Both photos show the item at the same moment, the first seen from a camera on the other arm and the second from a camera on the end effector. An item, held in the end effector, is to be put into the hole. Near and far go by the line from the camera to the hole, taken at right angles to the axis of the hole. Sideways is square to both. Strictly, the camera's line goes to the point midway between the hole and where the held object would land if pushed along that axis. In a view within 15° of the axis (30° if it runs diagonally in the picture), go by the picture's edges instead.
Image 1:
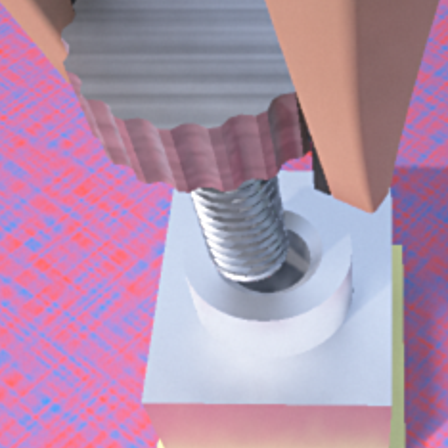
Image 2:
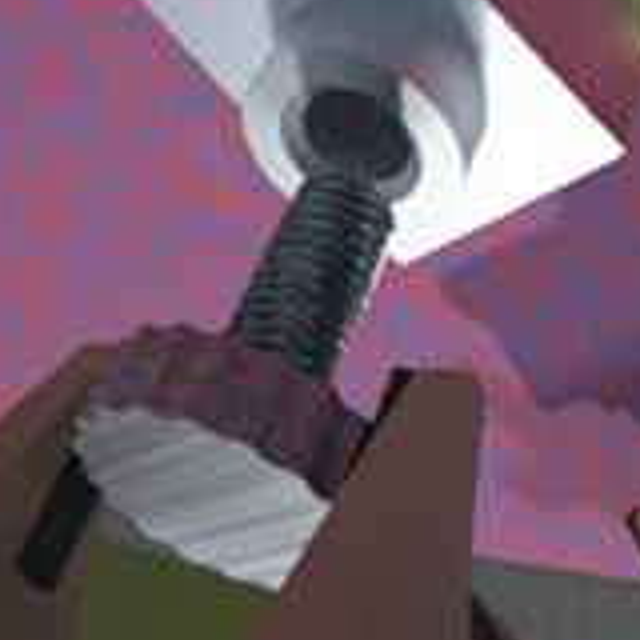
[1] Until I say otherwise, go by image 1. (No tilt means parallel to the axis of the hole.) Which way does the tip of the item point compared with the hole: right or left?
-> Right
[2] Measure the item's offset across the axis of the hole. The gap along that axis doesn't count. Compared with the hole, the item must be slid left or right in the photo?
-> Right
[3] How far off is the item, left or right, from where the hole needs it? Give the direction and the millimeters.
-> 2.7 mm left
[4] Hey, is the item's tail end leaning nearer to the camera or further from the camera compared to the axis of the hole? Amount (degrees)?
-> 1° nearer
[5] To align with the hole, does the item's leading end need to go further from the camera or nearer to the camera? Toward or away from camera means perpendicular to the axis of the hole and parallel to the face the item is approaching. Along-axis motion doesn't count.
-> Further
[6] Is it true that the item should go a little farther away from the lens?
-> Yes
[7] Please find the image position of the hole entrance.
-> (267,250)
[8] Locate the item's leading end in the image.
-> (249,250)
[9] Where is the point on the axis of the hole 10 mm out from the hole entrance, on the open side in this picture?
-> (261,207)
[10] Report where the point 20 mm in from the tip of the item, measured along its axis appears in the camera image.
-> (226,155)
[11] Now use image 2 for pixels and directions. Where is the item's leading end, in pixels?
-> (348,208)
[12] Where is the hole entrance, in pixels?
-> (349,148)
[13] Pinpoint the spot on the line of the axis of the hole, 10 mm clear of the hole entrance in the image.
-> (317,209)
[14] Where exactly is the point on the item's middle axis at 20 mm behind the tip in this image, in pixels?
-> (283,348)
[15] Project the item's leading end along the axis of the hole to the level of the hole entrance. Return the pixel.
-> (362,178)
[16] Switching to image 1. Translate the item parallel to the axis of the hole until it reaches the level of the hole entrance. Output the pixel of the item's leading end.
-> (253,270)
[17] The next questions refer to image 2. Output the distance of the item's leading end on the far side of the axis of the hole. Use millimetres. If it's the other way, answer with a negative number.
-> 3.3
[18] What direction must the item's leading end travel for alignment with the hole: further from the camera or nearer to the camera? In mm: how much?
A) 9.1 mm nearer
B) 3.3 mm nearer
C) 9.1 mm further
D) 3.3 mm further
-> B
